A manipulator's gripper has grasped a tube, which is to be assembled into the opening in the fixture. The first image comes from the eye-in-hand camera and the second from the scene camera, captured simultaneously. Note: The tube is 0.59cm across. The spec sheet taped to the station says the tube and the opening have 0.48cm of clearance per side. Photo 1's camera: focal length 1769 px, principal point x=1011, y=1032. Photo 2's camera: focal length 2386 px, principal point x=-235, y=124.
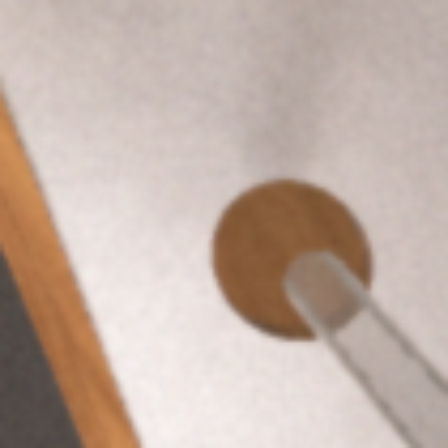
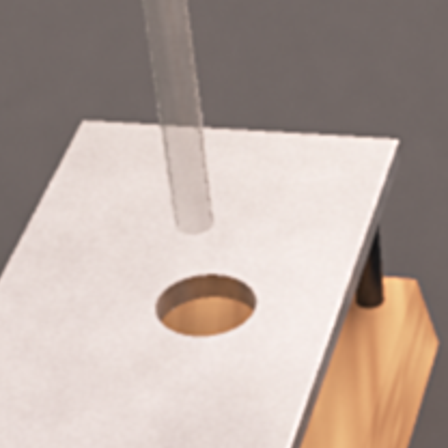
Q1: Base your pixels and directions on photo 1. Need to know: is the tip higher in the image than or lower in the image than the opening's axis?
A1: higher
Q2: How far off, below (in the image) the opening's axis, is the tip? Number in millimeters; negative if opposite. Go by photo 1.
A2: -4
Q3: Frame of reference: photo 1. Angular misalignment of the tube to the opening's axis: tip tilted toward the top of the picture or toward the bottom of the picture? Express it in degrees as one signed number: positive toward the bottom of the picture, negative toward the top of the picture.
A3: 0
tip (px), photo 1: x=318, y=284
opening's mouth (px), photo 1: x=294, y=262
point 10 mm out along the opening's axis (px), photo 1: x=321, y=294
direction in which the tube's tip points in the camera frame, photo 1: [-0.51, -0.58, 0.63]
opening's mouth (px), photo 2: x=205, y=304
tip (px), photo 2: x=194, y=222
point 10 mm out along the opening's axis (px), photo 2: x=198, y=253
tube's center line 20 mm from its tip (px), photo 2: x=179, y=110
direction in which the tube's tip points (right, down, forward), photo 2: [0.20, 0.82, 0.53]
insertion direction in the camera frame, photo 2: [0.20, 0.82, 0.53]
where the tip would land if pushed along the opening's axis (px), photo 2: x=208, y=322
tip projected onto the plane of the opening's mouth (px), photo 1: x=267, y=224
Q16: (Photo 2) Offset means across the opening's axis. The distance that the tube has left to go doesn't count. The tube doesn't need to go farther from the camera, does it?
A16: Yes, it does.
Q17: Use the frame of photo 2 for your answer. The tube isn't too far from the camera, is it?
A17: No, it isn't.
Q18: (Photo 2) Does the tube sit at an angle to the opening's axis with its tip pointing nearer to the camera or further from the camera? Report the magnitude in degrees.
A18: 0°
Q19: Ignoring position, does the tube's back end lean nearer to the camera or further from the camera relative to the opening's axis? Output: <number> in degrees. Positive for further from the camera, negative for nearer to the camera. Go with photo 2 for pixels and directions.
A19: 0
